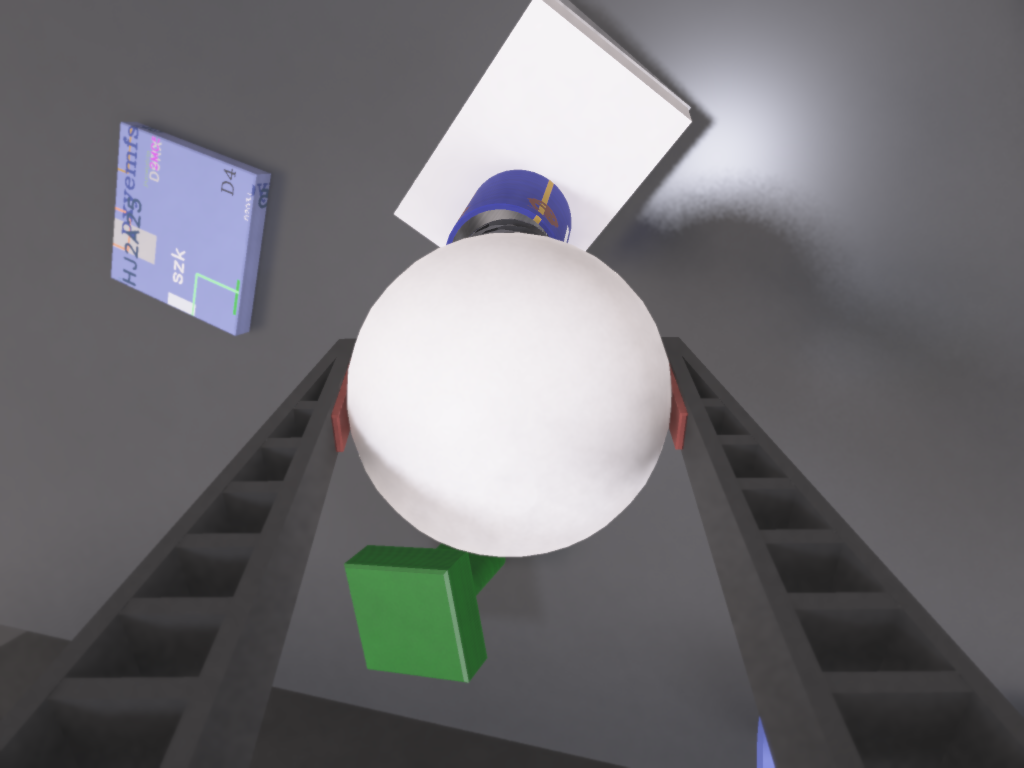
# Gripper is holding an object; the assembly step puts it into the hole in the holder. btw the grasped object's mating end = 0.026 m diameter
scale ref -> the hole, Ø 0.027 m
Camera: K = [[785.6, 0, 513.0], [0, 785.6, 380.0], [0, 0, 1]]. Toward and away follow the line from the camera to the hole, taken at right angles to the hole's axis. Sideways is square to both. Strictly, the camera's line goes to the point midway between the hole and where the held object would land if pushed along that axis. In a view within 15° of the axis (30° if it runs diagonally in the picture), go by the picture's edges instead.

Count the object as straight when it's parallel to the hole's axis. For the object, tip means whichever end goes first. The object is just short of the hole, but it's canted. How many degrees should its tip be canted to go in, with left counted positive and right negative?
-8°
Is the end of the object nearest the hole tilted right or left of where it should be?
left
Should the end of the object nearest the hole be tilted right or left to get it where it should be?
right
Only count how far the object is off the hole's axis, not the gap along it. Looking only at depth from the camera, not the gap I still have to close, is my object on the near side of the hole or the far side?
It's on the near side.
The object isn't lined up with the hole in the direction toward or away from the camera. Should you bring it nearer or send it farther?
Farther
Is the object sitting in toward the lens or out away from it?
in
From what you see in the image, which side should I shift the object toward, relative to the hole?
The left
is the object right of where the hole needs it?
yes
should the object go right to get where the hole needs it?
no
